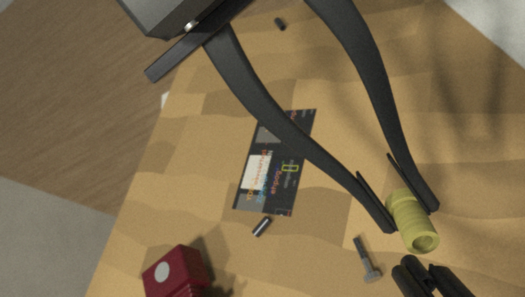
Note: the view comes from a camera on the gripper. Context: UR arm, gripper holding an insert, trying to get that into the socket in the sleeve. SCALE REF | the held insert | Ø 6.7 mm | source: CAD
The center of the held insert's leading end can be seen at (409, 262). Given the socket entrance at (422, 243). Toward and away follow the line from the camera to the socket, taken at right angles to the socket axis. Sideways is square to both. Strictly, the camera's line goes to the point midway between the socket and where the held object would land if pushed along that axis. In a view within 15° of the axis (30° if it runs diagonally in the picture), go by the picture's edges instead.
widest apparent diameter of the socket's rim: 21 px
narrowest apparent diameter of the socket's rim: 14 px
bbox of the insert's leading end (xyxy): [400, 254, 418, 271]
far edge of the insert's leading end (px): (413, 270)
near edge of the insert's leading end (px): (405, 255)
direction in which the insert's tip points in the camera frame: [0.00, -0.20, 0.98]
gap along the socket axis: 8.5 mm
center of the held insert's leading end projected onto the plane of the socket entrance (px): (401, 245)
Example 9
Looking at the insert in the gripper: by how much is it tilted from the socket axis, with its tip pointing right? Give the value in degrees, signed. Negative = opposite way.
-9
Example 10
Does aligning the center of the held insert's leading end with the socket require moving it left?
no
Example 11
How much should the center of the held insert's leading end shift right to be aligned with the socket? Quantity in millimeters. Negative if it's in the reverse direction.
7.4
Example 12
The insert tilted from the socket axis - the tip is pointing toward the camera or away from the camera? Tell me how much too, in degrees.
away, 19°
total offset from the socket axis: 8.0 mm
